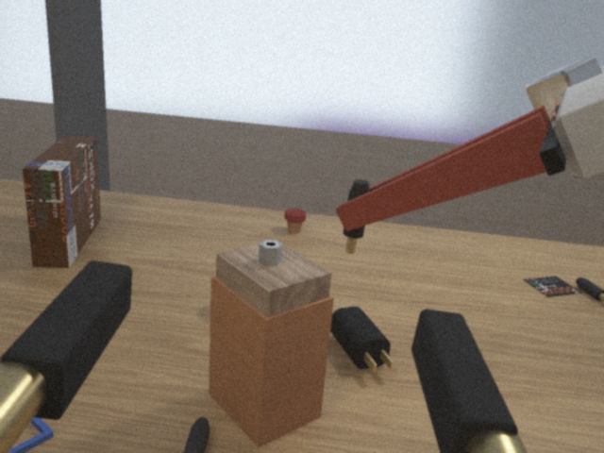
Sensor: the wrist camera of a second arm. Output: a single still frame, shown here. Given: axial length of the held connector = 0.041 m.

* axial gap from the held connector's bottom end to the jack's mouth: 1 mm
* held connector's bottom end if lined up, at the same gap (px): [271, 241]
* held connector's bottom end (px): [350, 252]
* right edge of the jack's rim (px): [276, 244]

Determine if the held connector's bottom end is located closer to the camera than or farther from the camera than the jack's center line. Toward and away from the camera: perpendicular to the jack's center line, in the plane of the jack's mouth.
closer

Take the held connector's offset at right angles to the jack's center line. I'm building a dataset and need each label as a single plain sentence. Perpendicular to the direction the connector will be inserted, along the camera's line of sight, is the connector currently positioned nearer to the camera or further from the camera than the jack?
It is positioned nearer to the camera.

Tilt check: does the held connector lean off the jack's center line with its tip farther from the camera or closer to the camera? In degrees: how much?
0 degrees
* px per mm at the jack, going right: 1.8
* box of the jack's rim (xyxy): [265, 241, 276, 246]
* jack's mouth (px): [270, 244]
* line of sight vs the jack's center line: 66 degrees
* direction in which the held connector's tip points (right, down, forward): [-0.11, 0.92, 0.37]
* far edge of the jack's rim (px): [271, 241]

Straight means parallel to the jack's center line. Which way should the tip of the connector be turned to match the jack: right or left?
Right

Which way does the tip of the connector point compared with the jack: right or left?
Left
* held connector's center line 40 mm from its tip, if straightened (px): [358, 183]
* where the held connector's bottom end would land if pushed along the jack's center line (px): [349, 255]
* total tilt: 2 degrees
